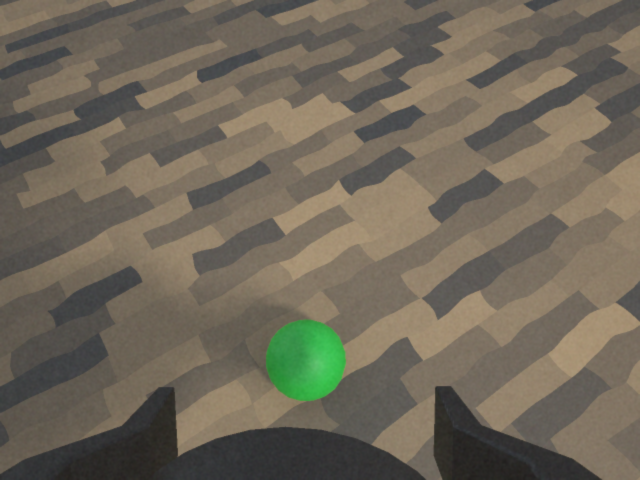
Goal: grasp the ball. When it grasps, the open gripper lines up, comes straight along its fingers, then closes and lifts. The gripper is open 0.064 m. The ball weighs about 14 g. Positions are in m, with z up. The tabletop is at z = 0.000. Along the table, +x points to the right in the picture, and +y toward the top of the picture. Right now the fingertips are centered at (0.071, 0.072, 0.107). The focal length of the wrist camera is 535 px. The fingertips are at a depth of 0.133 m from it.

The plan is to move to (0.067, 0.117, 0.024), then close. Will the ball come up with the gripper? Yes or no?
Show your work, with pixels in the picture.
Open fingertips: (227, 376) and (379, 376)
Their height above the table: 0.024 m
Way in: clear.
The fingers overlap it by 0.005 m from their tips.
They meet a corner or a slope.
That's too steep for friction to hold.
Answer: No

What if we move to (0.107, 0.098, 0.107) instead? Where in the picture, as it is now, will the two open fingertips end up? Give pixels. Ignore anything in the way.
(320, 326) and (552, 324)

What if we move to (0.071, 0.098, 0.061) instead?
(218, 389) and (404, 388)

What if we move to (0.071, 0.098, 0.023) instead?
(234, 424) and (393, 424)
